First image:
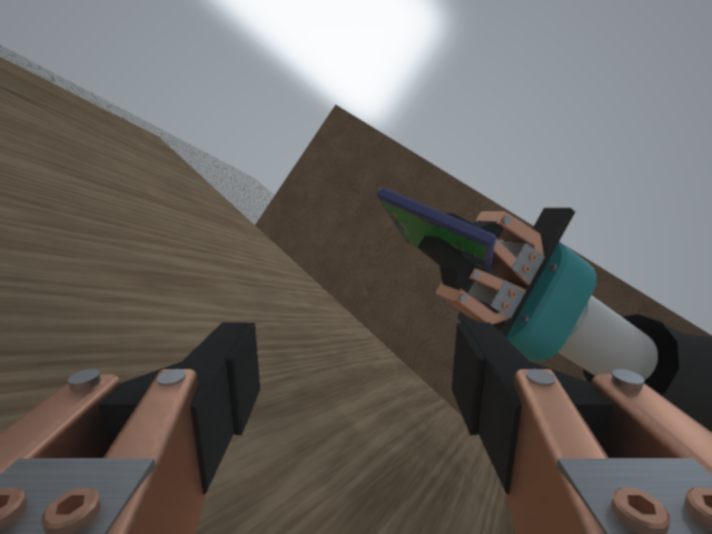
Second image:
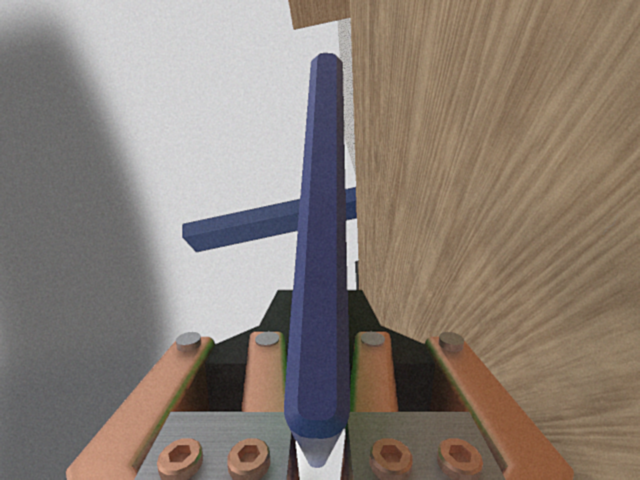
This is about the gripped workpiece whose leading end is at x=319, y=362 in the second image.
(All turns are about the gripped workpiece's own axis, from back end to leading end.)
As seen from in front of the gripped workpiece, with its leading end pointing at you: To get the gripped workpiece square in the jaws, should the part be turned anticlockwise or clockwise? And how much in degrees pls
2 deg clockwise
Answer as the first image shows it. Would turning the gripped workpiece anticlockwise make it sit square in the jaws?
no
